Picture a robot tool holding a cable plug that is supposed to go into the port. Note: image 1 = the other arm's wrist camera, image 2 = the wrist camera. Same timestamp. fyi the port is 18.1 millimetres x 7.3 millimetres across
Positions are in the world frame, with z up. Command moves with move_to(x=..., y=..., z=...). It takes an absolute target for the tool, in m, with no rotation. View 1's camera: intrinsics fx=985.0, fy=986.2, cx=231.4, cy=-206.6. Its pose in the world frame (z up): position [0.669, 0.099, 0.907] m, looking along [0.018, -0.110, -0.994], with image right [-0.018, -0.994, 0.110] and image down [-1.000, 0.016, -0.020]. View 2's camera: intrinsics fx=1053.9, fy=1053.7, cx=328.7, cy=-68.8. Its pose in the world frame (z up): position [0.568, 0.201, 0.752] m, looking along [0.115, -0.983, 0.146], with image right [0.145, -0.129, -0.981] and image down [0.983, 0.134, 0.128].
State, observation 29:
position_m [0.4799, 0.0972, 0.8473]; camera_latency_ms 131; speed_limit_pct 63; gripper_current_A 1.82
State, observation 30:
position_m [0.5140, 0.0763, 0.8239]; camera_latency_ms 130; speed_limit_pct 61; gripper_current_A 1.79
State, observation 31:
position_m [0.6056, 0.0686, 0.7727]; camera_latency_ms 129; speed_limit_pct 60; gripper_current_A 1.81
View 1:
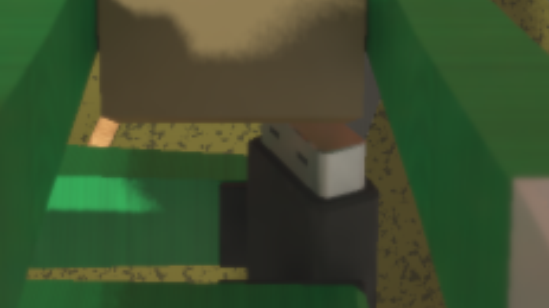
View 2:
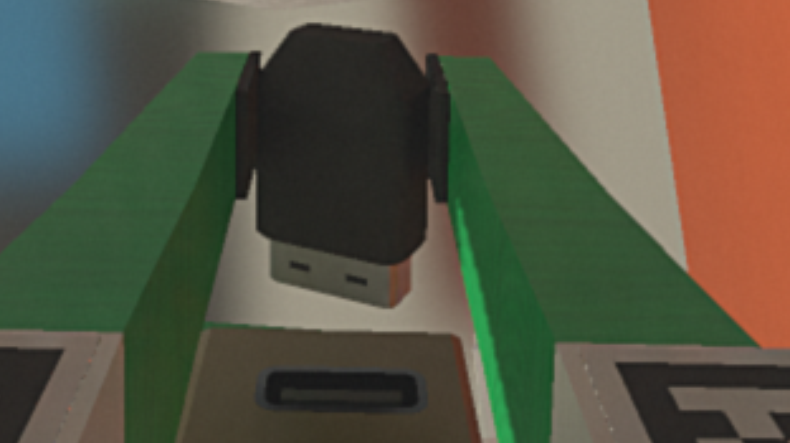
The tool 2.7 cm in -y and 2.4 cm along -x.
move_to(x=0.5816, y=0.0416, z=0.7727)
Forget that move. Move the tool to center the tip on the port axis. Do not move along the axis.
move_to(x=0.6059, y=0.0793, z=0.7711)
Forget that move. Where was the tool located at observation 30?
[0.5140, 0.0763, 0.8239]
